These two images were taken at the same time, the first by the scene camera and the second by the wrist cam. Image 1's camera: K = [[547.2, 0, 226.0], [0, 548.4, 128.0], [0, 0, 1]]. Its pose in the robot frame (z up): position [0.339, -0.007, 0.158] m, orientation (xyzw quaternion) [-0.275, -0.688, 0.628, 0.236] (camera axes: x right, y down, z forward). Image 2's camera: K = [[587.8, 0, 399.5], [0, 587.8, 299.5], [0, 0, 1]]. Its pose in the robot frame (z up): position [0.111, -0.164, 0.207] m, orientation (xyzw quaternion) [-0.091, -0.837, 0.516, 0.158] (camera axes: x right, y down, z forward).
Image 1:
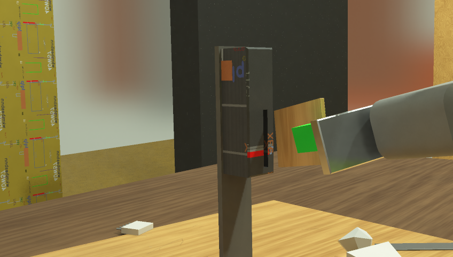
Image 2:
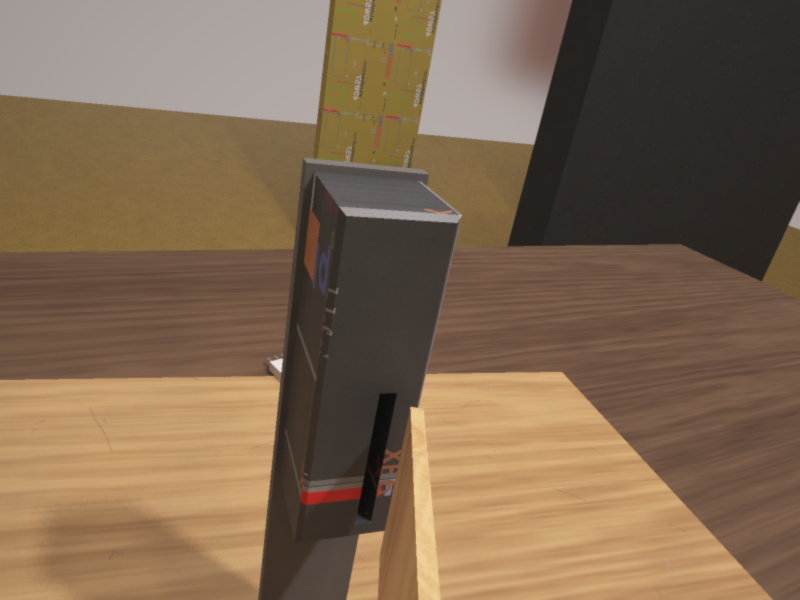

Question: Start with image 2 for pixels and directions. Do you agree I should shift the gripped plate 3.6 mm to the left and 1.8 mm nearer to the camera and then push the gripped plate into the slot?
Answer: Not yet. Tilt the gripped plate's rear end 13.2 degrees to the right and 18.7 degrees further from the camera, pivoting on its tip. Roll it 2.6 degrees anticlockwise, as seen from its rear end. Then make that move, and push it straight in.
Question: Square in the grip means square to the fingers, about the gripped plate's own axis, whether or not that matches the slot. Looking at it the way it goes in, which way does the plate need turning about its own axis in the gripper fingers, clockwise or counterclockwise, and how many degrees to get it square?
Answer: 10.7° counterclockwise
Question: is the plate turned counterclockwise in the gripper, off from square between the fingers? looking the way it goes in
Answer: no
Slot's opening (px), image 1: (265, 138)
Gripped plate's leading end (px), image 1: (277, 138)
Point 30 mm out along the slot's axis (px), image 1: (299, 142)
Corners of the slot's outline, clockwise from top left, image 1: (263, 109), (267, 109), (268, 167), (263, 167)
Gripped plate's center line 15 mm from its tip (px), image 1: (288, 137)
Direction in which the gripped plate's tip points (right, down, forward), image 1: [-0.37, 0.09, 0.93]
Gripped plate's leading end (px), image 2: (400, 483)
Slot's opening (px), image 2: (375, 462)
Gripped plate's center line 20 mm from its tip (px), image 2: (401, 538)
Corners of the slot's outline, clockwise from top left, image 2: (379, 393), (397, 392), (370, 522), (355, 524)
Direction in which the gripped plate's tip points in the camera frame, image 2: [0.00, -0.25, 0.97]
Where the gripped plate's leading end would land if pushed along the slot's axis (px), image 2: (390, 460)
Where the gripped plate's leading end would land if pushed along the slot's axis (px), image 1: (269, 138)
